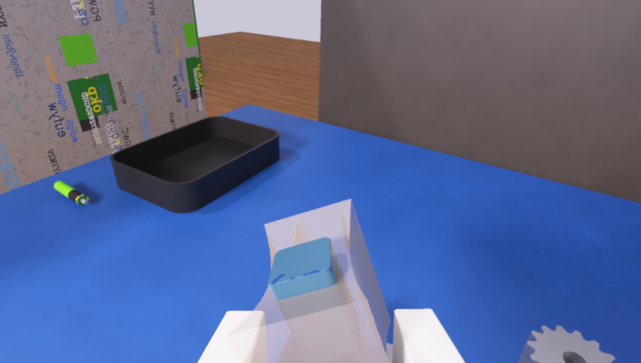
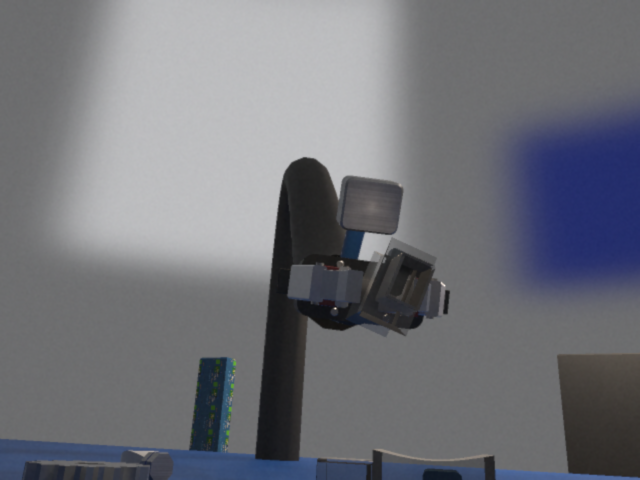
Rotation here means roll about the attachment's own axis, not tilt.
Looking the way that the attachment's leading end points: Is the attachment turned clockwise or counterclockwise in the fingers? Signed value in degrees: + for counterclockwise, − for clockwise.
17
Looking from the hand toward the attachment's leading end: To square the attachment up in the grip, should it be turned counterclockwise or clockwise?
Clockwise
